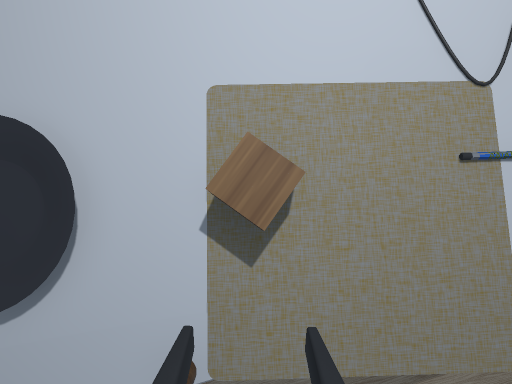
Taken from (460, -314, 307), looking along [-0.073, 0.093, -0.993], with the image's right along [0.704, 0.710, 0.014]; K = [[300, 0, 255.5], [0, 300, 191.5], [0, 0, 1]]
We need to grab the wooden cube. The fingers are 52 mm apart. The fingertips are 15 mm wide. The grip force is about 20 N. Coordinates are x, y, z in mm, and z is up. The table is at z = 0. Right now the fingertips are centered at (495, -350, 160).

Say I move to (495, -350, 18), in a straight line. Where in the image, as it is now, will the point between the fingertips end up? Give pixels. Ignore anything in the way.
(250, 282)

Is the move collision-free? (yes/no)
yes
